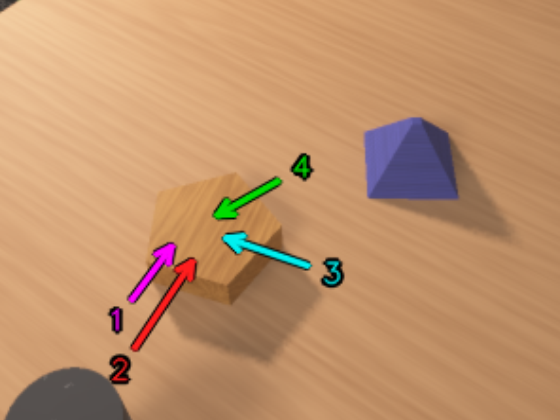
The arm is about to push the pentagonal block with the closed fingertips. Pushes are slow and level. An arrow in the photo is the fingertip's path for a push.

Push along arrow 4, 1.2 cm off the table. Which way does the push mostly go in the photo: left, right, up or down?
left

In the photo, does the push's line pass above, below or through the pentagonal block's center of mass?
Above it

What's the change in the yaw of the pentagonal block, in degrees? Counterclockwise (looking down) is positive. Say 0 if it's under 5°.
14
